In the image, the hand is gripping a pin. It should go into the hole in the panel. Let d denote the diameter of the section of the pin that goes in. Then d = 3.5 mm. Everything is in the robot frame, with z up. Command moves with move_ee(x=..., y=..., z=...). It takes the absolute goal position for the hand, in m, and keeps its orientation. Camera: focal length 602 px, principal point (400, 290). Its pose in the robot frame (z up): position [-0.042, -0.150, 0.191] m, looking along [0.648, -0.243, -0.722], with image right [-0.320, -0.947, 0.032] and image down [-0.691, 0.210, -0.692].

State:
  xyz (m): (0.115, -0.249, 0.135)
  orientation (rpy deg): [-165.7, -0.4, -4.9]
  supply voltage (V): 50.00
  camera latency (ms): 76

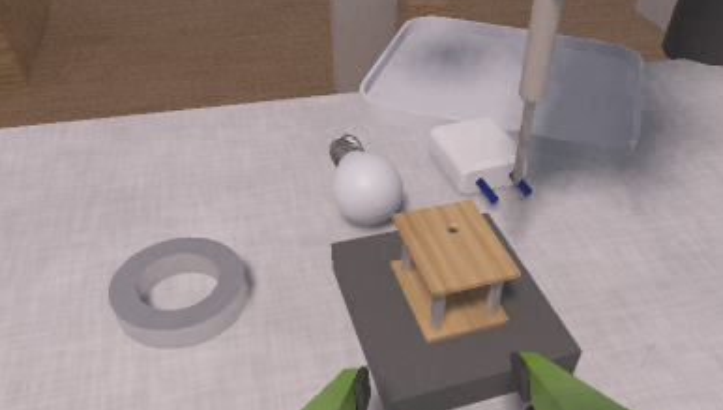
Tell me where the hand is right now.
(0.115, -0.249, 0.135)
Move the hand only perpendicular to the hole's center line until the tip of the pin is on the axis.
move_ee(x=0.116, y=-0.226, z=0.135)
